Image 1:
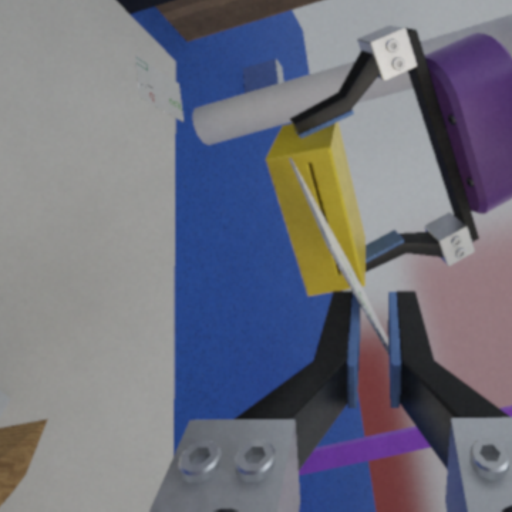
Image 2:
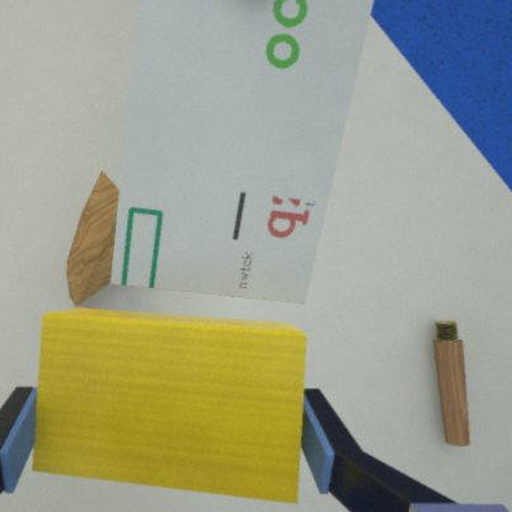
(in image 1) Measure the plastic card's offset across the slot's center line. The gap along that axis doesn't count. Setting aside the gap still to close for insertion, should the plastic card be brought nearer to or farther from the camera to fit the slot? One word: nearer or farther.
farther
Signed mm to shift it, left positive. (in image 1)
-1.7 mm
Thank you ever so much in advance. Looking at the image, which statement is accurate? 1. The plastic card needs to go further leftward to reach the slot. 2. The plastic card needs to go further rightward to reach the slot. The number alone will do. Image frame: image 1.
2
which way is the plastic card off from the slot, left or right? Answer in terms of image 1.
left
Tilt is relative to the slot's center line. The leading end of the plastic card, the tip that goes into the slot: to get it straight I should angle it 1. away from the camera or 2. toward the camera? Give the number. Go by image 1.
2
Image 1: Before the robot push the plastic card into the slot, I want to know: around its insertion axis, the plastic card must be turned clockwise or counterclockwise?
Clockwise
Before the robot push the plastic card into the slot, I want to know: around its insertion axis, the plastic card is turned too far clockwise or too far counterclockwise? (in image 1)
Too far counterclockwise
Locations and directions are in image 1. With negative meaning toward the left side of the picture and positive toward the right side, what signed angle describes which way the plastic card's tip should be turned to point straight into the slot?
+13°
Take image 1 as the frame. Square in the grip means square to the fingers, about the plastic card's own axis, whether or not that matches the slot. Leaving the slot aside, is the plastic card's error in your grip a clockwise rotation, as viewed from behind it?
No
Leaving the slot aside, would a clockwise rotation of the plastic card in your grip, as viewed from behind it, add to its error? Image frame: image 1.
No
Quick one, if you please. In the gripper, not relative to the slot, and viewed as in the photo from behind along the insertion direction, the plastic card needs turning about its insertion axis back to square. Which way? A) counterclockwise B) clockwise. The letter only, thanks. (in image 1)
B
